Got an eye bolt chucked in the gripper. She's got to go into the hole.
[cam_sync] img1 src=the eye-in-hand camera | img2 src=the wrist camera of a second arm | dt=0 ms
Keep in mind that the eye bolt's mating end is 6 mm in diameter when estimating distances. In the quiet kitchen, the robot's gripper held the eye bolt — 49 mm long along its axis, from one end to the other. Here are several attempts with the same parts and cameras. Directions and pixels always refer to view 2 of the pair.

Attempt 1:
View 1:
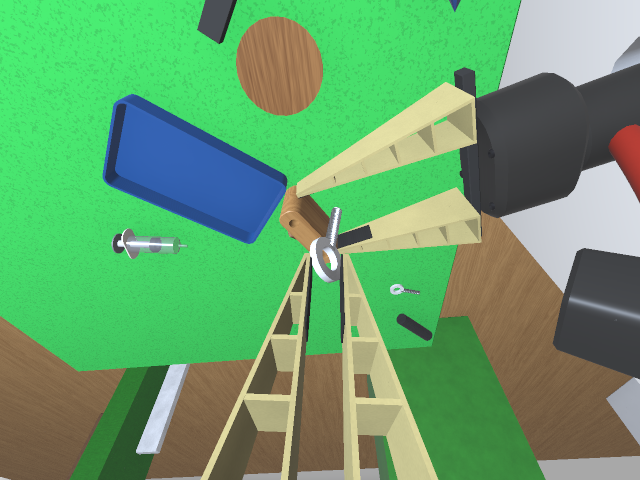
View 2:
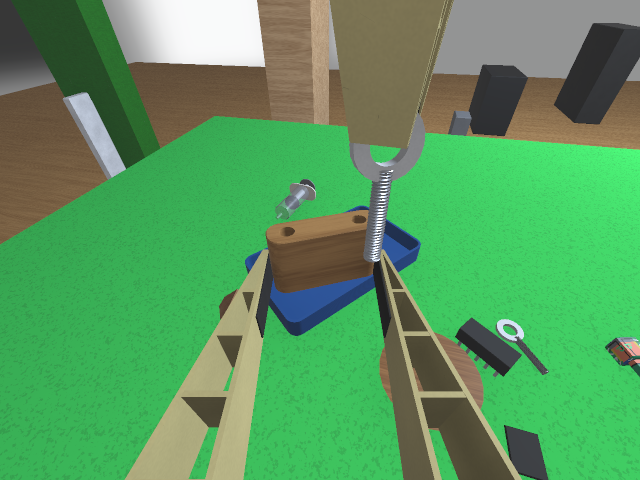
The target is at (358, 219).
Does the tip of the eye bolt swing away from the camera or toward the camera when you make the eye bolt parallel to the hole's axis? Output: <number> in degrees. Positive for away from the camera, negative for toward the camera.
+7
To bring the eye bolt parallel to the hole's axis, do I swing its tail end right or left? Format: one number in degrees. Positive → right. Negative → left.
-2

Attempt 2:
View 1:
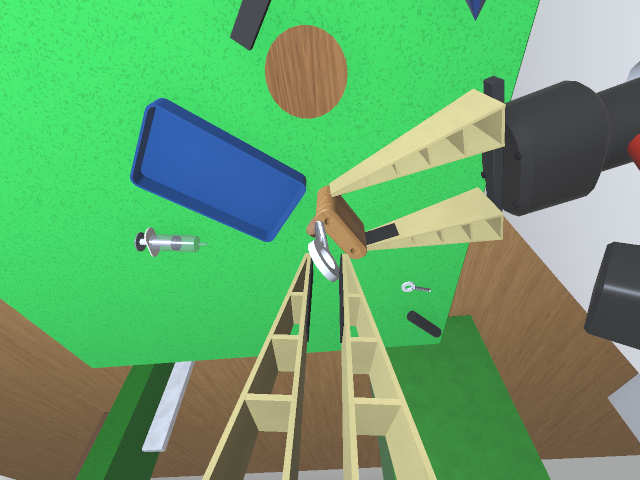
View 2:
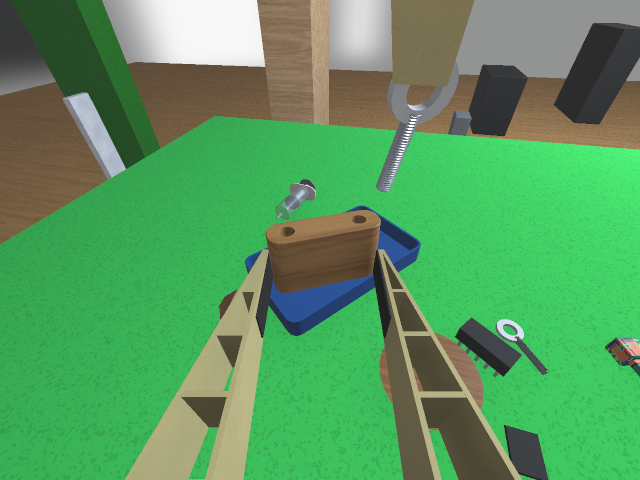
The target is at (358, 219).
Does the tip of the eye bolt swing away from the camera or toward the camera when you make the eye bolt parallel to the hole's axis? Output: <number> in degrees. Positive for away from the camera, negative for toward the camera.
-9
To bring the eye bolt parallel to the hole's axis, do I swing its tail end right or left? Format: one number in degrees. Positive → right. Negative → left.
-12

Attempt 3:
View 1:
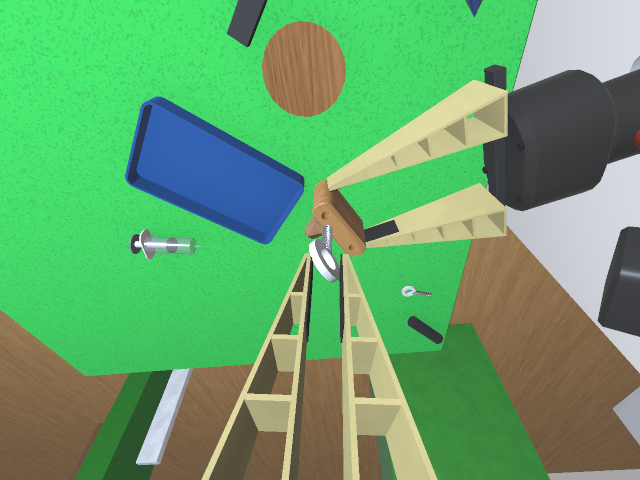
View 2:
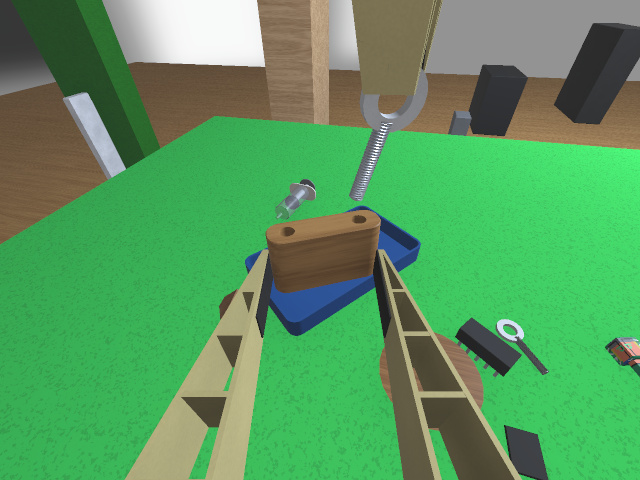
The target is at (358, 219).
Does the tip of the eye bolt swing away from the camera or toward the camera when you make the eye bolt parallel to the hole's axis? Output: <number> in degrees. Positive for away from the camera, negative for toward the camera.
-3
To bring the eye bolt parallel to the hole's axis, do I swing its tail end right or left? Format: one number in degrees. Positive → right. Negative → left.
-15

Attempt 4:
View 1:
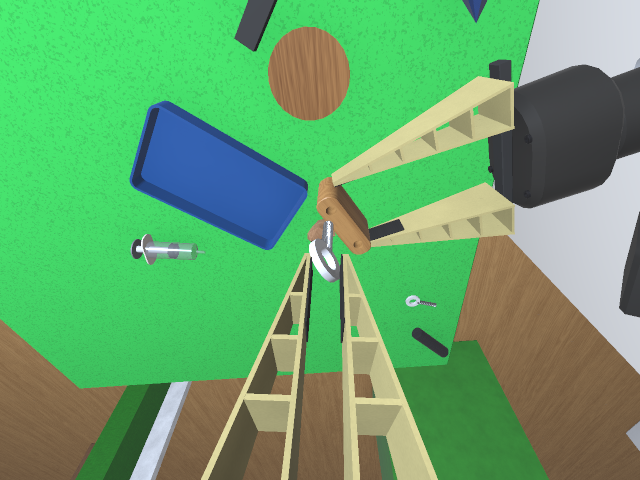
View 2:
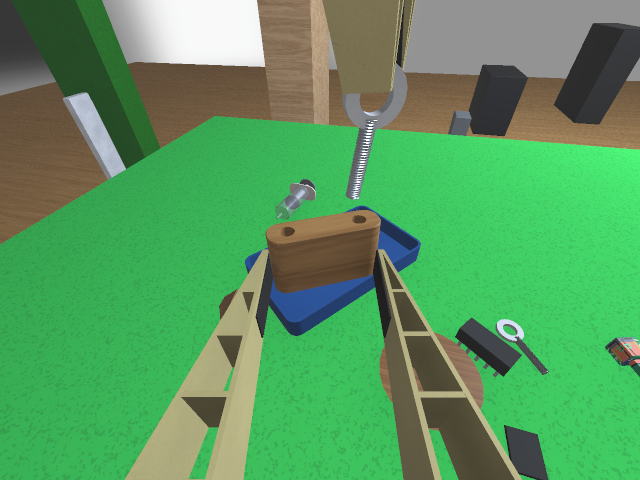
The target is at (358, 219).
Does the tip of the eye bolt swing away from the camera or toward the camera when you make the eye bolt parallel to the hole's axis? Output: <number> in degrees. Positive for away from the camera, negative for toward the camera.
-1
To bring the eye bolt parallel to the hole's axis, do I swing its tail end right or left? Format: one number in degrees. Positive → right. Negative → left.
-9
